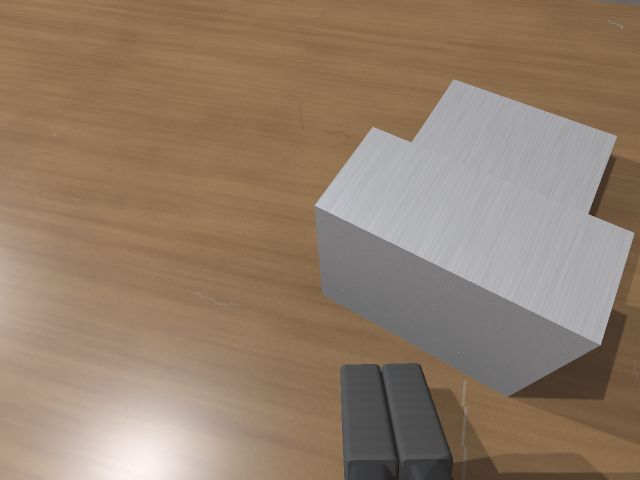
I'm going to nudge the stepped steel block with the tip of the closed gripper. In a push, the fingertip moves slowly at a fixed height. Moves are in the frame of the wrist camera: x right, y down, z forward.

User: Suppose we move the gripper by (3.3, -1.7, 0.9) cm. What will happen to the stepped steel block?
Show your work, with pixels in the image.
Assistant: The push goes from (380, 392) to (506, 310).
In the image, it goes mostly right.
The center of mass is at (465, 230). Projected to the push's height, it's at (468, 224).
The push's line passes below the center of mass.
Pushing right, below the center of mass, turns it counterclockwise.
Answer: It slides, and turns counterclockwise by about 20° (seen from above).
